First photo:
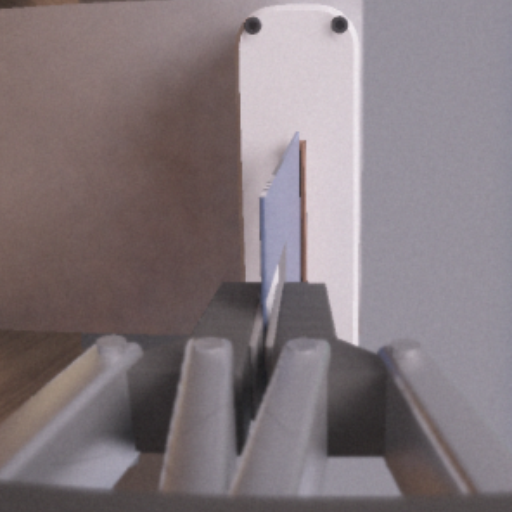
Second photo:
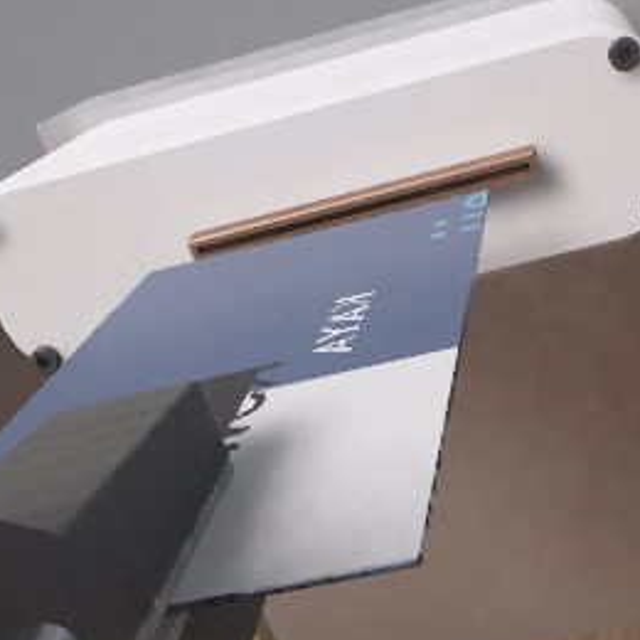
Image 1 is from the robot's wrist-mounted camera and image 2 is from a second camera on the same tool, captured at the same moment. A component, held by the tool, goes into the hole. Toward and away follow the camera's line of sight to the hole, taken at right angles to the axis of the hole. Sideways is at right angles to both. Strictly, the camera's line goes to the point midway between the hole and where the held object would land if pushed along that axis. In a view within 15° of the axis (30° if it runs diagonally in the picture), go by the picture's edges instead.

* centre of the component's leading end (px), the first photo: (298, 228)
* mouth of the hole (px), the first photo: (299, 240)
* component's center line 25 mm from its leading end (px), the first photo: (291, 253)
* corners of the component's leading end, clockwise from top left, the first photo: (295, 136), (299, 136), (300, 315), (297, 315)
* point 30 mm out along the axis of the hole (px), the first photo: (295, 275)
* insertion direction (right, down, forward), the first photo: [0.00, -0.25, 0.97]
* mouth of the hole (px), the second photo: (360, 209)
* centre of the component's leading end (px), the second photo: (315, 234)
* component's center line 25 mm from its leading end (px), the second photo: (274, 302)
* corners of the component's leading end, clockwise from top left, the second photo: (156, 269), (479, 191), (481, 197), (158, 275)
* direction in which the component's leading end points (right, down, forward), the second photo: [0.02, -0.47, 0.88]
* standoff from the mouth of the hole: 8.0 mm
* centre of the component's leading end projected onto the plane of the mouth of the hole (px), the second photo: (324, 218)
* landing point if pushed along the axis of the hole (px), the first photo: (299, 220)
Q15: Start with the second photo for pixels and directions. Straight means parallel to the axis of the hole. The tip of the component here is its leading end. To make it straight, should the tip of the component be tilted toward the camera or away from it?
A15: The tip should be tilted 3° away from the camera.
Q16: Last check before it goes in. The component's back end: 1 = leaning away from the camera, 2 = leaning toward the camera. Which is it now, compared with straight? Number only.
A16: 1
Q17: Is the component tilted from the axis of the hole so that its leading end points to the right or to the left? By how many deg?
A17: 0 degrees
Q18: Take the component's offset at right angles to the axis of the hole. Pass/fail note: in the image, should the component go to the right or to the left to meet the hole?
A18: To the right
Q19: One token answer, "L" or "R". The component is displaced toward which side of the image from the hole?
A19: L
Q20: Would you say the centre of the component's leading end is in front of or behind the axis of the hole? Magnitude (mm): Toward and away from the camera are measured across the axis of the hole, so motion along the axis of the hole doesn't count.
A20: 4.2 mm behind
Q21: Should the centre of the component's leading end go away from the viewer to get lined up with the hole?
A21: no
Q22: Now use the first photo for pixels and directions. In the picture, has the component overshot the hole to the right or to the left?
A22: It has overshot to the left.
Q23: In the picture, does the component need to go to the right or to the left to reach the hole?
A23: It needs to go to the right.
